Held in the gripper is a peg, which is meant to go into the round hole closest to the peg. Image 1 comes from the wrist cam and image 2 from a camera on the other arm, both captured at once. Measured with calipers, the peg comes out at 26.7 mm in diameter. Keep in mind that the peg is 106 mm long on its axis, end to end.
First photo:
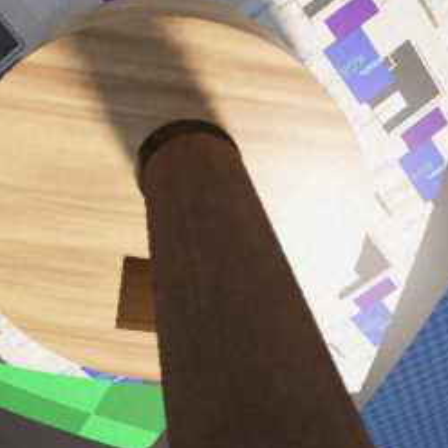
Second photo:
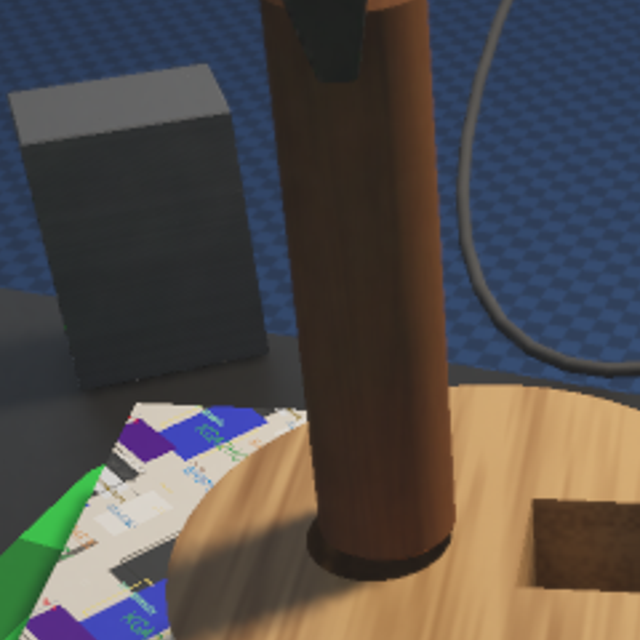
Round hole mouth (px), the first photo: [188, 170]
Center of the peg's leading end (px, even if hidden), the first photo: [194, 178]
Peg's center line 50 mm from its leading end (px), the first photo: [226, 299]
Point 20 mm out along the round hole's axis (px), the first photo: [192, 207]
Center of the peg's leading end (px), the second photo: [388, 525]
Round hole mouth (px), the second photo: [379, 534]
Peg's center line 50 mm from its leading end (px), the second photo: [368, 295]
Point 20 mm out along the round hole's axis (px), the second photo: [369, 452]
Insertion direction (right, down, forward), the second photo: [0.00, 0.75, 0.67]
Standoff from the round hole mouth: 1.0 mm
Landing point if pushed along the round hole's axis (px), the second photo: [388, 529]
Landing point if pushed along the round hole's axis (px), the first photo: [194, 176]

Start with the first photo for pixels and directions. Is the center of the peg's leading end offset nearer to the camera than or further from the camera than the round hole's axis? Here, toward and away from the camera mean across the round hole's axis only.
Further

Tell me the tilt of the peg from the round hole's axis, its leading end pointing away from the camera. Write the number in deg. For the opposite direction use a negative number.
-1

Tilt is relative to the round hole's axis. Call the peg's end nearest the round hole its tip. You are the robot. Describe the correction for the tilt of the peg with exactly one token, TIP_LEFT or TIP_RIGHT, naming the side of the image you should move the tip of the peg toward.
TIP_RIGHT

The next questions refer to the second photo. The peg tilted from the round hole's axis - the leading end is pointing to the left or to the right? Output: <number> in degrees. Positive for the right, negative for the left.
-1

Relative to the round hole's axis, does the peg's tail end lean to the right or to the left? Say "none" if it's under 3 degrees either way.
none
